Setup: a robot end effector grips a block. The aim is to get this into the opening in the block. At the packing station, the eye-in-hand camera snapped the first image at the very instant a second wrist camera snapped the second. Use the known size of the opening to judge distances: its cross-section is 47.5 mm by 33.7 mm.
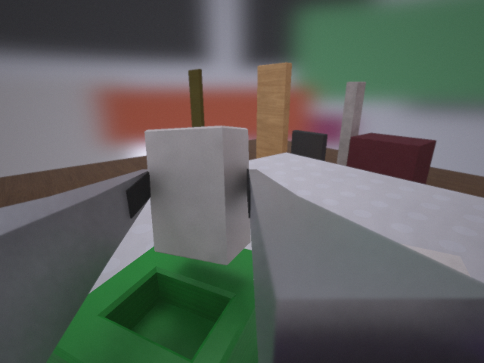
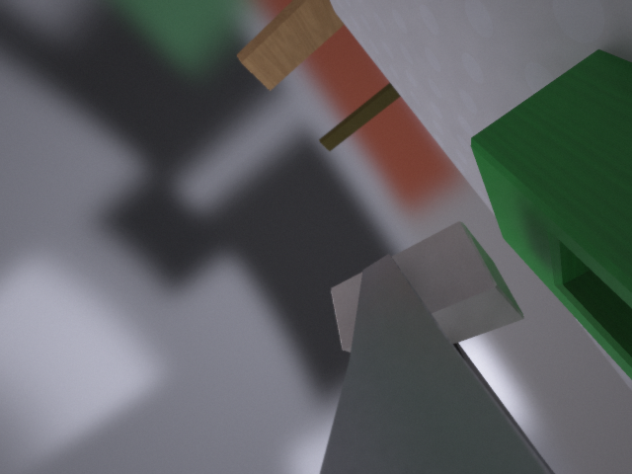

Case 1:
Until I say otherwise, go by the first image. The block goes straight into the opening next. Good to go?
Not yet. Swing the block's tail end 10.5° toward the camera, pivoting on its leading end. Shift the block 19 mm left and 15 mm toward the camera. Then slide it straight in.
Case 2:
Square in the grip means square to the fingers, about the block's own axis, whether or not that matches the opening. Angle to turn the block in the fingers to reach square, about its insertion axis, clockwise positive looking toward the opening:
-24.2°
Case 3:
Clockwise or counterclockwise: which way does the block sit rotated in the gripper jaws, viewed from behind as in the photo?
Clockwise
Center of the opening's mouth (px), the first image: [170, 304]
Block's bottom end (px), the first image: [204, 247]
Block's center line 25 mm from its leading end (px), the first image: [201, 201]
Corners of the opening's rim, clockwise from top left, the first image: [103, 313], [156, 269], [231, 295], [191, 356]
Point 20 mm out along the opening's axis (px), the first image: [165, 269]
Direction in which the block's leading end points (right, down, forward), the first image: [0.03, 0.99, 0.15]
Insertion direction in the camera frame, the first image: [0.00, 0.94, 0.33]
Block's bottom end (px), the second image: [494, 271]
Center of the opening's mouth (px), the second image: [593, 304]
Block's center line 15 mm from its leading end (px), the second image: [457, 287]
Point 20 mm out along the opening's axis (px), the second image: [534, 333]
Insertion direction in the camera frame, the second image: [0.79, -0.56, -0.27]
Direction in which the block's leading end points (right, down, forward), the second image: [0.76, -0.48, -0.44]
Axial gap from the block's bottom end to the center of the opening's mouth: 18 mm
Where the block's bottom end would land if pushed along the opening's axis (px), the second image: [540, 245]
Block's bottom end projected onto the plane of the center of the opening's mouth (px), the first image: [205, 275]
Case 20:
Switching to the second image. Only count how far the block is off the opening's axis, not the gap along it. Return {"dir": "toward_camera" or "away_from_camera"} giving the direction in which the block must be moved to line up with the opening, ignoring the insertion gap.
{"dir": "toward_camera"}
